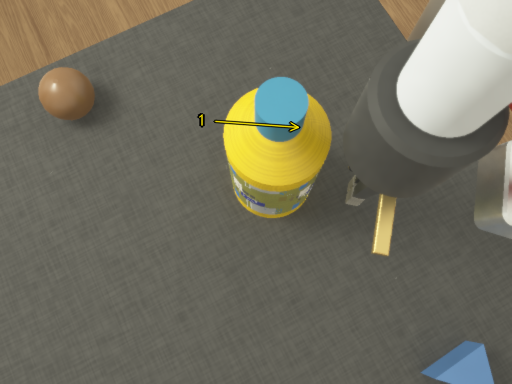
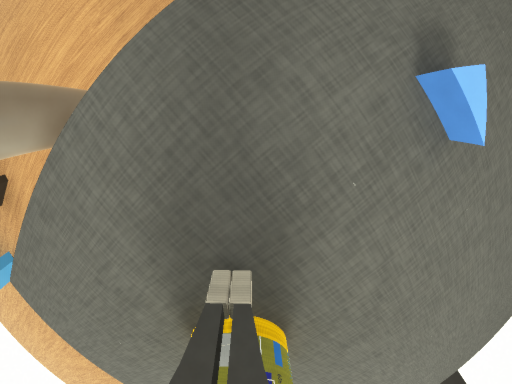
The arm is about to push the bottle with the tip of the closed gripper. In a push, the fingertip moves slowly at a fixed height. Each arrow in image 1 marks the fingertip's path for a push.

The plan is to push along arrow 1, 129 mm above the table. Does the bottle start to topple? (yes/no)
yes
